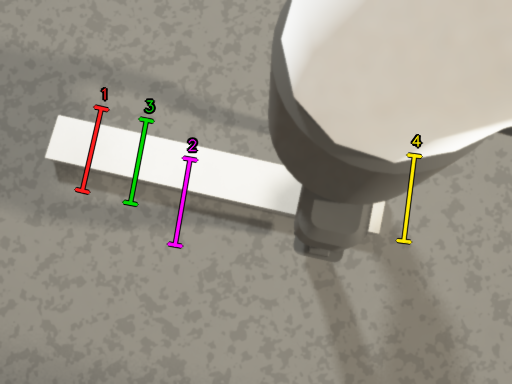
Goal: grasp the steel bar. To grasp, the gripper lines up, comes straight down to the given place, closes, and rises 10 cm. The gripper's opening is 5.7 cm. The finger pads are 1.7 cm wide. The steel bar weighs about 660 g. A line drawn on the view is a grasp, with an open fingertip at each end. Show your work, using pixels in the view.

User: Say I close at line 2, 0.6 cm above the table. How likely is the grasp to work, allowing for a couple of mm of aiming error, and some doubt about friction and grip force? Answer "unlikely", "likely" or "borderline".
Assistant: Open fingertips: (175, 245) and (190, 159)
Way in: a finger hits the steel bar at (177, 154).
Answer: unlikely
